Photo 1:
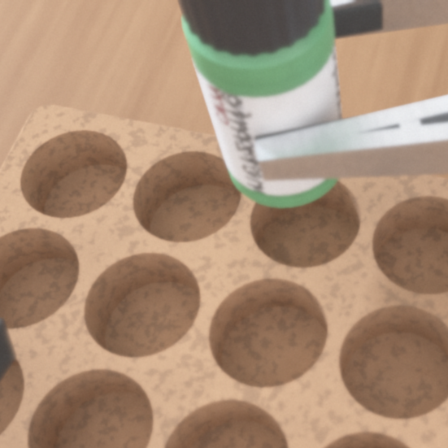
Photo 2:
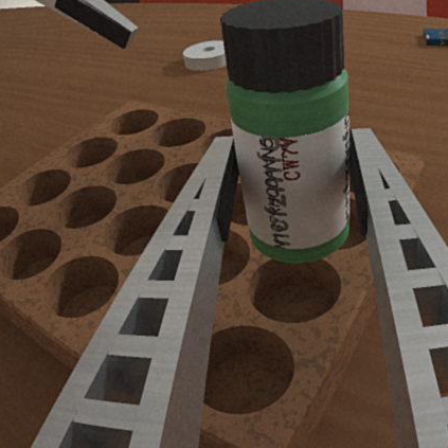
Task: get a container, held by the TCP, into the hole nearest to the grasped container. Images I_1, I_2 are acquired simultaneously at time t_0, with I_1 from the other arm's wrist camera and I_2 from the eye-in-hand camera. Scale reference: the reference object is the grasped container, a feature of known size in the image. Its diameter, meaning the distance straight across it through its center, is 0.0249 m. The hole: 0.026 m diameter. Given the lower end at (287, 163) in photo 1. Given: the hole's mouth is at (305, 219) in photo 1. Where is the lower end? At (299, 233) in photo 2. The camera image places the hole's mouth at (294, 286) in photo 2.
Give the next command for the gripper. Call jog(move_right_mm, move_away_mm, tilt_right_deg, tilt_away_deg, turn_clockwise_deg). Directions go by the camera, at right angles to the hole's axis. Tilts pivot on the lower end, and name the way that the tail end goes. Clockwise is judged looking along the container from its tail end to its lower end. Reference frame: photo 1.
jog(1.6, -2.7, 0, 0, 0)
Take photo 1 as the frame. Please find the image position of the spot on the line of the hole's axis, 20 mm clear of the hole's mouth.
(296, 168)
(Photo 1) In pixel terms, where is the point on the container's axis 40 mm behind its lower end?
(258, 22)
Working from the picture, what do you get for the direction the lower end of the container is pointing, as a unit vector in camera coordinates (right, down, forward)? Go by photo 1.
[0.04, 0.45, 0.89]
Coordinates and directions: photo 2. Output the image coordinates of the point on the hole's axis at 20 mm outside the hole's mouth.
(288, 234)
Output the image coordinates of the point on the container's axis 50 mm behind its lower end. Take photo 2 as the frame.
(283, 42)
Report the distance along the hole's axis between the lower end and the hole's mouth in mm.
18.7 mm
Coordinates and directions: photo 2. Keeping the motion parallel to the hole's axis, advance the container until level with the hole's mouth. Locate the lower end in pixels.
(304, 281)
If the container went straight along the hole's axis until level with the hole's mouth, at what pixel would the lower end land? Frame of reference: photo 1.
(297, 210)
